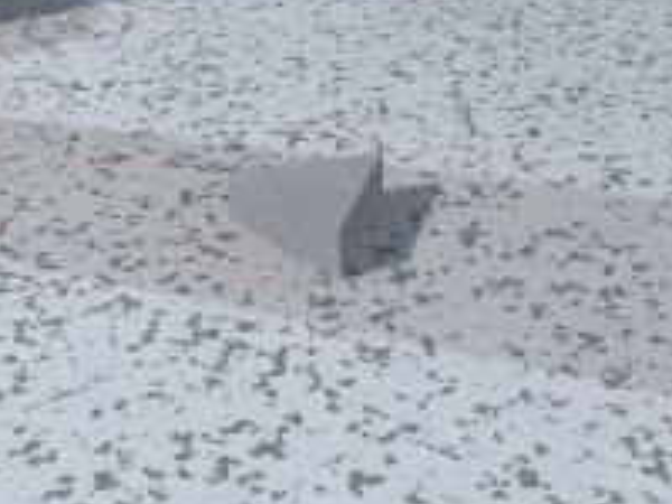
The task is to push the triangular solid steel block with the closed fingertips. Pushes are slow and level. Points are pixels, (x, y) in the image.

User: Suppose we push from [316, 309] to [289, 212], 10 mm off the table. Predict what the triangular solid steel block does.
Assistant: It slides along with almost no turn.
